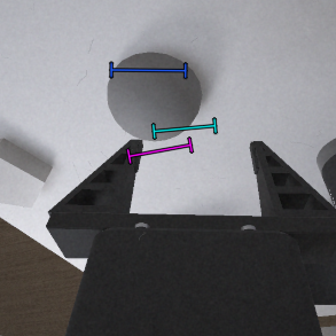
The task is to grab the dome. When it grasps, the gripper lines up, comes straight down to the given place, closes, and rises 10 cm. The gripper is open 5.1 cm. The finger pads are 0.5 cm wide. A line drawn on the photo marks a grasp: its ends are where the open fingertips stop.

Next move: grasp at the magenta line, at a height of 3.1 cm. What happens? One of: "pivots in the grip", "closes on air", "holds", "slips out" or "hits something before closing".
closes on air
